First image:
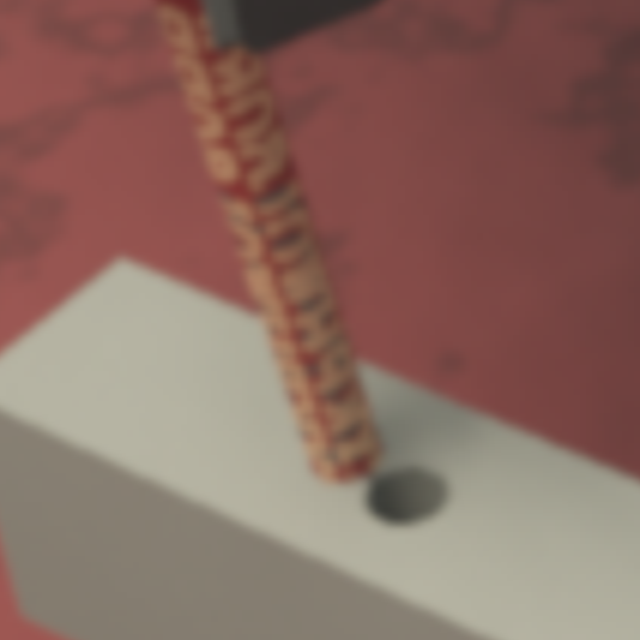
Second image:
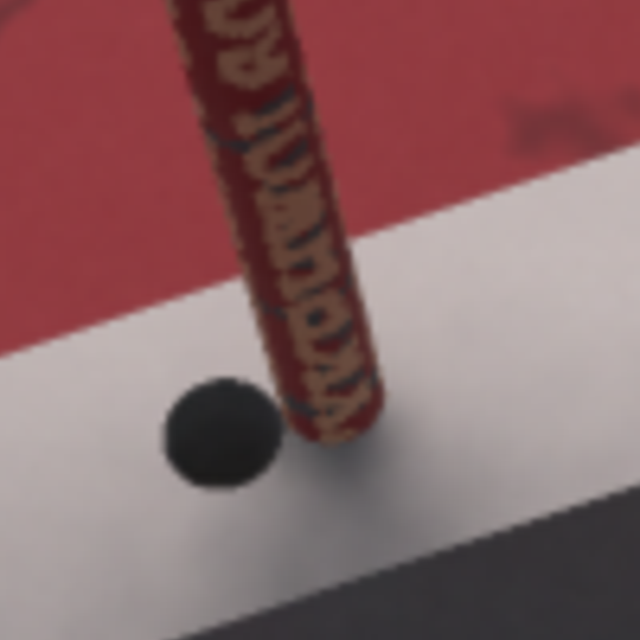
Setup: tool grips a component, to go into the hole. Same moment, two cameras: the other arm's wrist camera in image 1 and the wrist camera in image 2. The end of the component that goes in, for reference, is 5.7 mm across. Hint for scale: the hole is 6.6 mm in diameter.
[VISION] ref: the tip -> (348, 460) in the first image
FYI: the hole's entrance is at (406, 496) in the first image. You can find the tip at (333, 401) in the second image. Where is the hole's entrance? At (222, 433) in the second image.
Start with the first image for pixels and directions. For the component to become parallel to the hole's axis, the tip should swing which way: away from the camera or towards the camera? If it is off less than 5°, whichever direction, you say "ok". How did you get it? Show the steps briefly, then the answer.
If it were straight, the component would be seen about 49° from end-on
It's seen about 46° from end-on
Its back end leans 49 - 46 = 3° towards the camera, so its tip points away from the camera
Answer: ok

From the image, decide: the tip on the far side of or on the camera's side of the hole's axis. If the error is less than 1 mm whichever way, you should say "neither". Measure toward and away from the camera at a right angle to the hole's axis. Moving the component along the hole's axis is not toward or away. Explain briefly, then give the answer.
The first image: tip at (348, 460), hole at (406, 496)
The second image: tip at (333, 401), hole at (222, 433)
Let g be the gap along the axis, d the offset away from the first image's camera, and s the offset to the right in the first image
s ≈ -3.9 mm
In the first image it looks 3.5 mm out along the axis: 0.74 g + 0.67 d + 0.01 s = 3.5
In the second image it looks -0.4 mm out along the axis: 0.46 g - 0.63 d - 0.63 s = -0.4
Solving: g = 0.4 mm, d = 4.8 mm
Answer: far side
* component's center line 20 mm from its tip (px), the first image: (288, 276)
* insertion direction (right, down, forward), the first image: [0.06, 0.78, 0.62]
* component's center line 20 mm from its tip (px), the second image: (276, 186)
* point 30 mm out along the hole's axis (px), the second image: (124, 158)
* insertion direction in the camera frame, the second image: [0.17, 0.56, 0.81]
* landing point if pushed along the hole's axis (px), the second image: (334, 405)
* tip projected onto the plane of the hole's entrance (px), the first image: (348, 464)
